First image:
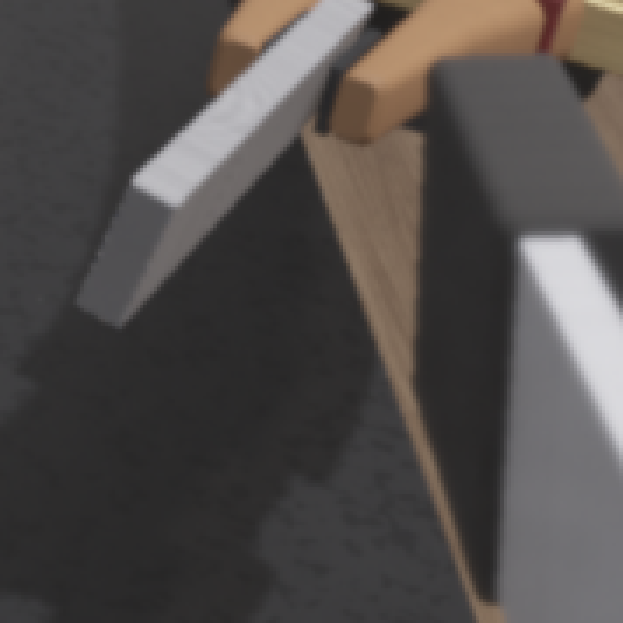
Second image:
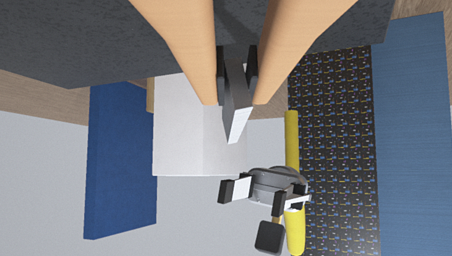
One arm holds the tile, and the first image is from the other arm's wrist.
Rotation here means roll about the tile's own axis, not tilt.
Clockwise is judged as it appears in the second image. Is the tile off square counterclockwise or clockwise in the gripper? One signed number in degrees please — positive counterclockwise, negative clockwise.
+10.9
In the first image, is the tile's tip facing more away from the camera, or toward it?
toward
